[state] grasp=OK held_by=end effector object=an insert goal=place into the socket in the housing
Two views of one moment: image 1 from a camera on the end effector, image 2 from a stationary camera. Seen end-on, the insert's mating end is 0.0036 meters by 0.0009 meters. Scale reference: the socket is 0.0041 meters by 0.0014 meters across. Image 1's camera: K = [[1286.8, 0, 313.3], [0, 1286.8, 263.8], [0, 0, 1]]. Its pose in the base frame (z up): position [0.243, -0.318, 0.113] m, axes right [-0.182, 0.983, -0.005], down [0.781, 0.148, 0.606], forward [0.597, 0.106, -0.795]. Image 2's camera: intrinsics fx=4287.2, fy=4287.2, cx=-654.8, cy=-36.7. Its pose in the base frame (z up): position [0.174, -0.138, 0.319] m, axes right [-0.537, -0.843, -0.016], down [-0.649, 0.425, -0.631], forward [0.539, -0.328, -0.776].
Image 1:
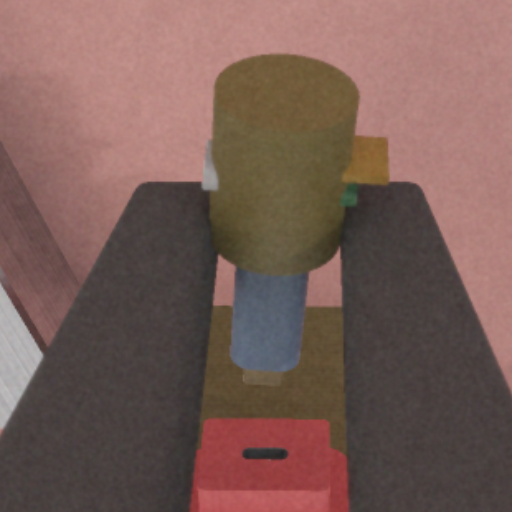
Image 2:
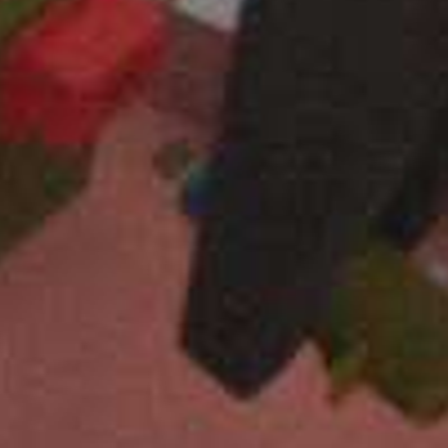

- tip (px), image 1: (262, 381)
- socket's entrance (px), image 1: (265, 453)
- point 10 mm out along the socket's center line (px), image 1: (263, 372)
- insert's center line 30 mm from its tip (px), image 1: (284, 120)
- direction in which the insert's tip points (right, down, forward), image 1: [-0.08, 0.72, 0.69]
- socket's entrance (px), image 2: (118, 88)
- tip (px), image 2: (163, 151)
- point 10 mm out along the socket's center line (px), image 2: (209, 157)
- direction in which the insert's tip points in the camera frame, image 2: [-0.61, -0.53, 0.59]
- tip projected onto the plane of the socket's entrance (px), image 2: (115, 114)
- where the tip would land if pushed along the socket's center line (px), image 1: (263, 424)

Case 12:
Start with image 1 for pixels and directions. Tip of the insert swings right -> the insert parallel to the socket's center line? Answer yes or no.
yes

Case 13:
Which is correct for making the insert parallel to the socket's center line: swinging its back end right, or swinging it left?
left

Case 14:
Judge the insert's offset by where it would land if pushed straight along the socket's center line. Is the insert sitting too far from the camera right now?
Yes

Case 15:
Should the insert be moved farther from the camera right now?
No

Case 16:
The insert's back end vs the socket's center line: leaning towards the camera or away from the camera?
towards

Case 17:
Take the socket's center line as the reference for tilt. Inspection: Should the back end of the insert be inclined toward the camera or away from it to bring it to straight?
The back end should be inclined 7° away from the camera.

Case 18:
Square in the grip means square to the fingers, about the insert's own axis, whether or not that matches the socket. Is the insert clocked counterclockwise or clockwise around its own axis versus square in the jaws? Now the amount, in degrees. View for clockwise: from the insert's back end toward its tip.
clockwise, 1°

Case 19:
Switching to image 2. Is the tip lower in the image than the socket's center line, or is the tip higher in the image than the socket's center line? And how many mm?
lower, 2 mm
